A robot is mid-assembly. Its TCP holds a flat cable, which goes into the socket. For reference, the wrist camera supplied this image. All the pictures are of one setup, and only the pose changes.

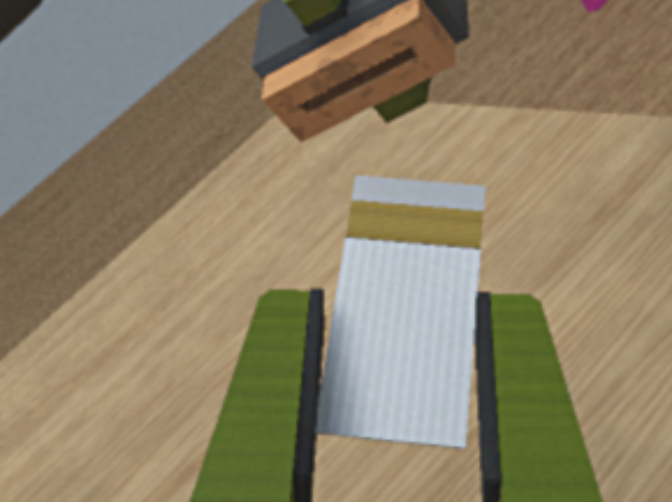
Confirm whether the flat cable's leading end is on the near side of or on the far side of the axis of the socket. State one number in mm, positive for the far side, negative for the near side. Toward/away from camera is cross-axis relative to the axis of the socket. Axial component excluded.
6.8
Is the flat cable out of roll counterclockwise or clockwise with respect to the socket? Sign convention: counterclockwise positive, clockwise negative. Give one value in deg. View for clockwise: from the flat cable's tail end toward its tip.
-34
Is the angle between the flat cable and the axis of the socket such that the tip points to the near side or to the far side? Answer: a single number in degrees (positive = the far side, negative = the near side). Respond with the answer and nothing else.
-9

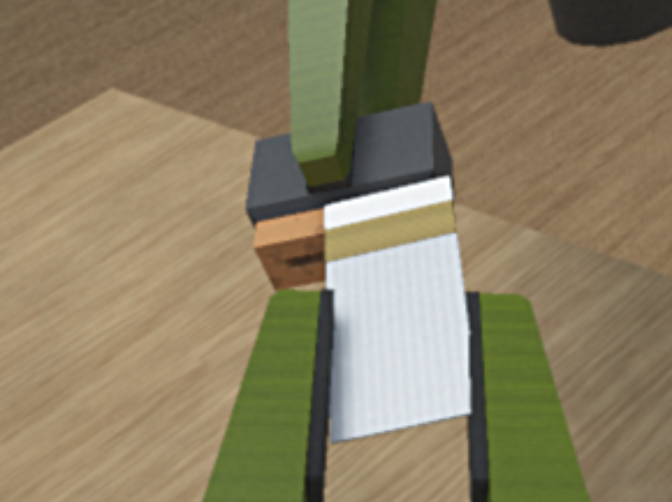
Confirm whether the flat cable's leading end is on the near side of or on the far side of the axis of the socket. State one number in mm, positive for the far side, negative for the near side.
-15.7
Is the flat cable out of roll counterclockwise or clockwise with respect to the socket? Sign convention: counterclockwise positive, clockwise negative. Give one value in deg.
-1
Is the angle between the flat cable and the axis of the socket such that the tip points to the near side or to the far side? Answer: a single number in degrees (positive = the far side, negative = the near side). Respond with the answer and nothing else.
-2
